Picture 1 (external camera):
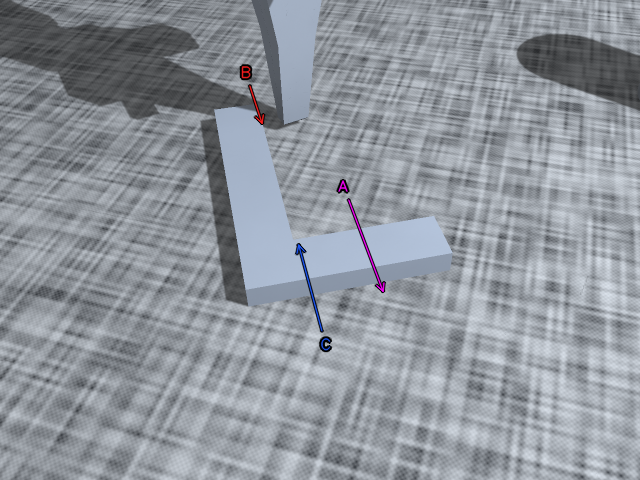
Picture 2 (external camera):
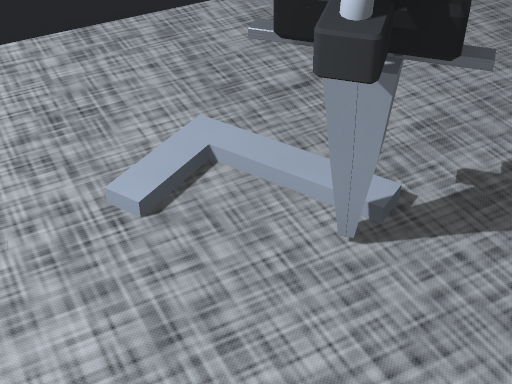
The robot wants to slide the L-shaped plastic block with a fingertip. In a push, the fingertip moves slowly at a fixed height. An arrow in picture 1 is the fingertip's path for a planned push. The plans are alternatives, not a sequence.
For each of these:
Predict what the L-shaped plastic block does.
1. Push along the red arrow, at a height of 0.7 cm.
It slides along with almost no turn.
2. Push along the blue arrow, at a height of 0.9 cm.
It slides along with almost no turn.
